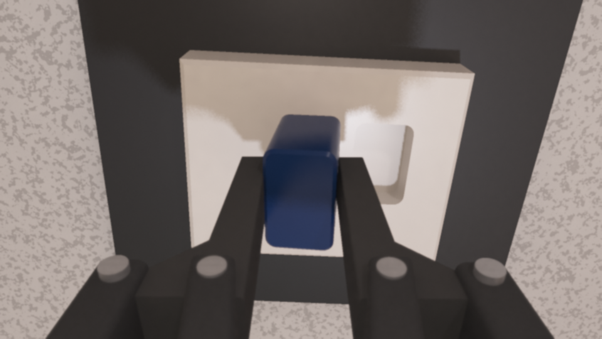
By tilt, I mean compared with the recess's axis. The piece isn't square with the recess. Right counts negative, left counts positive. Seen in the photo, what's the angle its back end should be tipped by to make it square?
-6°
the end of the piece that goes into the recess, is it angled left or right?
right
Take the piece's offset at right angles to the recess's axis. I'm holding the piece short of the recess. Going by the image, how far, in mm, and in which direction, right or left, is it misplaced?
19.2 mm, left
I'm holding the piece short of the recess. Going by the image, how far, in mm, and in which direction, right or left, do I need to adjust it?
19.2 mm, right
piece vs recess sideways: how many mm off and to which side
19.2 mm, left
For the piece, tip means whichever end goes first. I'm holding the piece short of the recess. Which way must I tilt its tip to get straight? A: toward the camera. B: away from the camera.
A
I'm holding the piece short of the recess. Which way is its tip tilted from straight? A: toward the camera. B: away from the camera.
B
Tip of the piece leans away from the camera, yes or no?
Yes
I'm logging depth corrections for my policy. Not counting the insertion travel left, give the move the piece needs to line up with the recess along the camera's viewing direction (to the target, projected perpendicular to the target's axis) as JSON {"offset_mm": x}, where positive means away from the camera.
{"offset_mm": 10.9}
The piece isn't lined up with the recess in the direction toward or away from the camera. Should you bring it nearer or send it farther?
Farther
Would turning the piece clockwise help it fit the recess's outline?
Yes.
